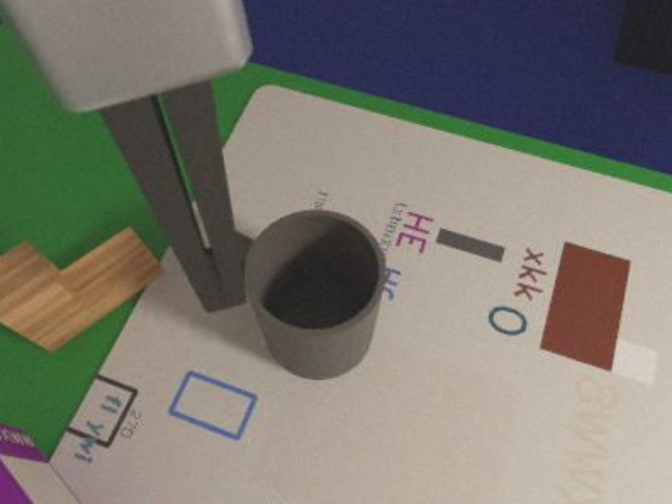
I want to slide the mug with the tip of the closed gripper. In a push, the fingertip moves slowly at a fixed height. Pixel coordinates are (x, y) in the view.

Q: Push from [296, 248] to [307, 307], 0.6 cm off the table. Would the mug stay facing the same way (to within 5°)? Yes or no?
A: Yes
